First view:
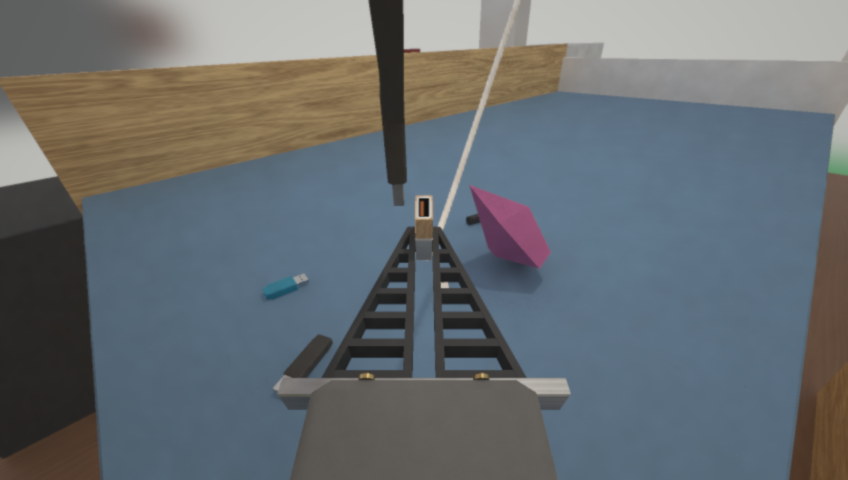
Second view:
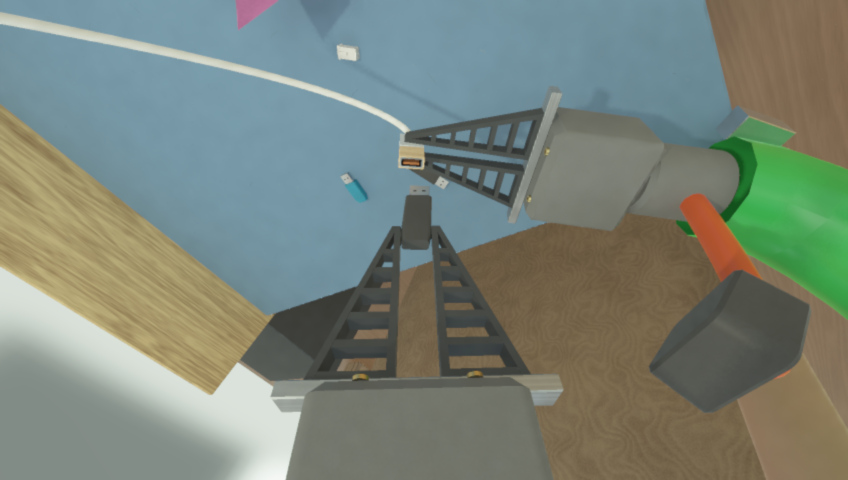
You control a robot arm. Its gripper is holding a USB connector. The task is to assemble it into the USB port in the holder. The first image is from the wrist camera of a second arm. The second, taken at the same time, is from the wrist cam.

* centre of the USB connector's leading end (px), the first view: (398, 197)
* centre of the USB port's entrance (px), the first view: (423, 207)
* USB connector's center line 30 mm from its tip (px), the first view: (394, 131)
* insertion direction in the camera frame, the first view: [0.00, 0.64, 0.77]
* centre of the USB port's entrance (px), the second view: (411, 162)
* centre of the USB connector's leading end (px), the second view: (419, 188)
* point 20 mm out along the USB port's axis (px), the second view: (411, 180)
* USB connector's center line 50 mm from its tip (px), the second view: (415, 243)
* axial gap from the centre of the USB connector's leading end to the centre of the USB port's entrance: 11.7 mm
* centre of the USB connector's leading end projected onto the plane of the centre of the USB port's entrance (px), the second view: (419, 178)
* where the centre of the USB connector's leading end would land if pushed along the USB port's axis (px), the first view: (400, 216)
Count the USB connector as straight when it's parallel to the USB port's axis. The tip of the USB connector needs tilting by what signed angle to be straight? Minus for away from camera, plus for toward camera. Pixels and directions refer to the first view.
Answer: -4°
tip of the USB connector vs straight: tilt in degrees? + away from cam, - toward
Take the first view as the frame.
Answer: -4°
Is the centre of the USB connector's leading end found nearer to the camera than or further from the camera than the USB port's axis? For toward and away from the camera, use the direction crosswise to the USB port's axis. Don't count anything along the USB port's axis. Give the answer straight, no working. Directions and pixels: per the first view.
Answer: nearer
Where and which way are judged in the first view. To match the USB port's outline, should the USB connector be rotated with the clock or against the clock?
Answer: with
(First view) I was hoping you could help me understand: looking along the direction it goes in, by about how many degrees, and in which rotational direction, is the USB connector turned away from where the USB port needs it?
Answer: 5° counterclockwise
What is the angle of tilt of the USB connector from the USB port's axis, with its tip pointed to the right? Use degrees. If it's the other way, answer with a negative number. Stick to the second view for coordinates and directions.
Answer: 4
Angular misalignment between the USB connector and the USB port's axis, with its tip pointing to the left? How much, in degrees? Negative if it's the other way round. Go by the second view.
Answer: -4
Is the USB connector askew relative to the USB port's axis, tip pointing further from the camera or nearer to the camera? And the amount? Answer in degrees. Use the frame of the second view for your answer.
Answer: further, 1 degree
